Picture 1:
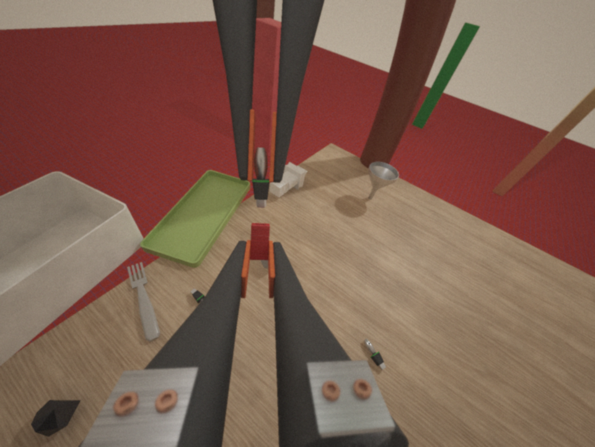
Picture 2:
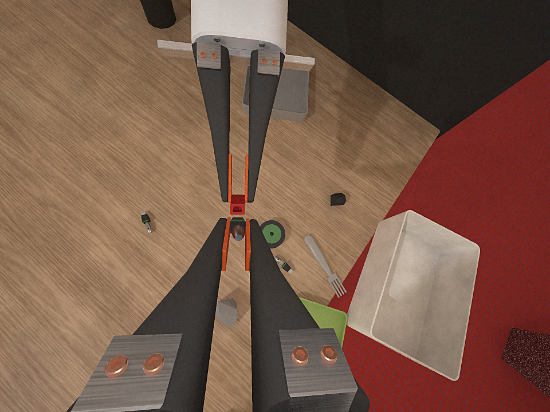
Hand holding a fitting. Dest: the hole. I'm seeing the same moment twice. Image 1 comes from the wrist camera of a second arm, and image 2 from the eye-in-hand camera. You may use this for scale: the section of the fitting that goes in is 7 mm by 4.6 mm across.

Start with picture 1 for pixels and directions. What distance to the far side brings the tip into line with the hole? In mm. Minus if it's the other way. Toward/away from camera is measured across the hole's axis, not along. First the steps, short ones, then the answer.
Picture 1: tip at [261, 207], hole at [260, 224]
Picture 2: tip at [237, 219], hole at [237, 209]
Let g be the gap along the axis, d the offset away from picture 1's camera, and s the offset to the right in picture 1
s ≈ -0.2 mm
In picture 1 it looks 11.7 mm out along the axis: 0.99 g + 0.15 d = 11.7
In picture 2 it looks 8.1 mm out along the axis: 0.41 g + 0.91 d + 0.05 s = 8.1
Solving: g = 11.2 mm, d = 3.9 mm
Answer: -3.9

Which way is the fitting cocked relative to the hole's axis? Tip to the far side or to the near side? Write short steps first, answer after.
If it were straight, the fitting would be seen about 85° from end-on
It's seen about 77° from end-on
Its tail end leans 85 - 77 = 8° to the near side, so its tip points to the far side
Answer: Far side
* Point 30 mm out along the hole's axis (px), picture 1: [262, 179]
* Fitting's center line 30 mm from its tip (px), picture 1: [260, 162]
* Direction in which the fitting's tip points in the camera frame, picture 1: [-0.04, 0.96, 0.29]
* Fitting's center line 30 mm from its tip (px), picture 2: [238, 232]
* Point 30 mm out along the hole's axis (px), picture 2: [236, 226]
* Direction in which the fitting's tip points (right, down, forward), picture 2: [-0.18, -0.25, 0.95]
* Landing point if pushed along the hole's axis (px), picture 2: [237, 213]
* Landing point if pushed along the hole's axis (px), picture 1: [260, 223]

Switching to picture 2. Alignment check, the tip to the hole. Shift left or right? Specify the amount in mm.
Left, 0.4 mm
